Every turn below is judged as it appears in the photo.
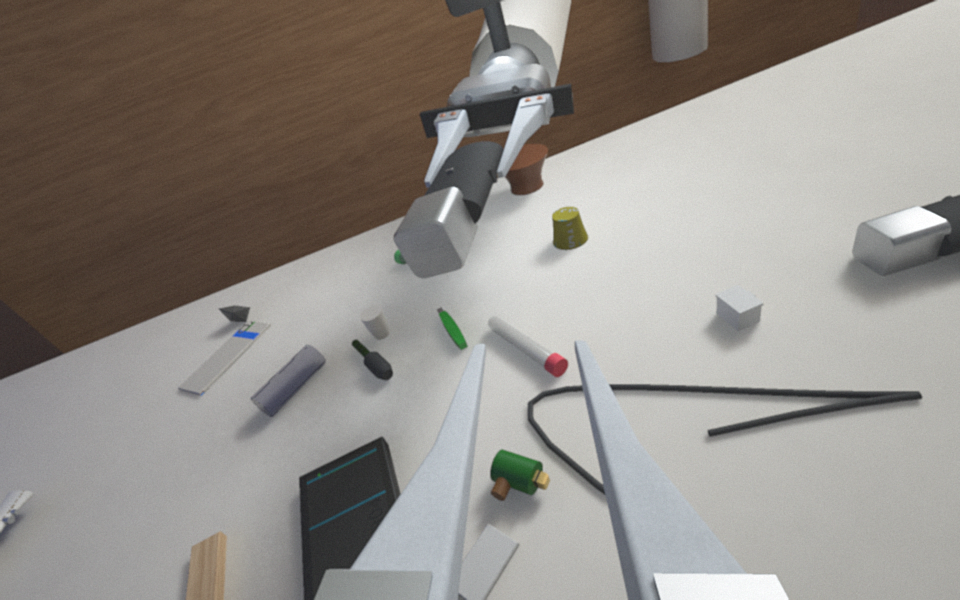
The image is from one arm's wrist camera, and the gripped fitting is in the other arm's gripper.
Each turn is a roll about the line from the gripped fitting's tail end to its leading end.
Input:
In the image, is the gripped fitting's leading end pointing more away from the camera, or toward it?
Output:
toward
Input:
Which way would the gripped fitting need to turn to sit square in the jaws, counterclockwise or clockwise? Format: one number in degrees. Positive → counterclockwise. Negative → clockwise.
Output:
-11
